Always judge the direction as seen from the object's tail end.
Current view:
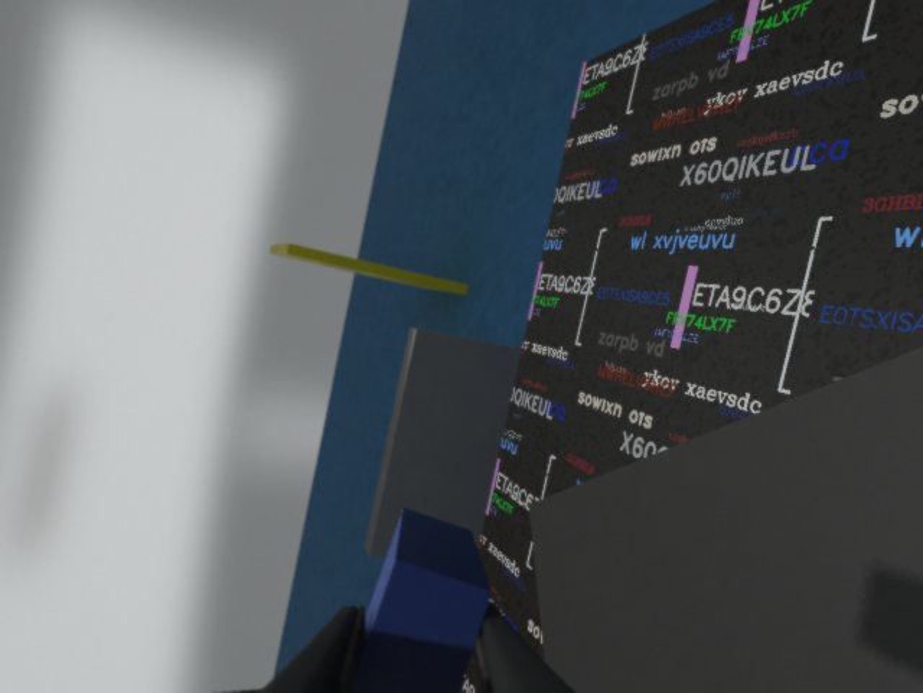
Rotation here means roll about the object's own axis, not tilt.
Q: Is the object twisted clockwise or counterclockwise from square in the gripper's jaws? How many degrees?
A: clockwise, 20.0°
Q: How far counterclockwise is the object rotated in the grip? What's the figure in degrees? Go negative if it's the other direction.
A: -20.0
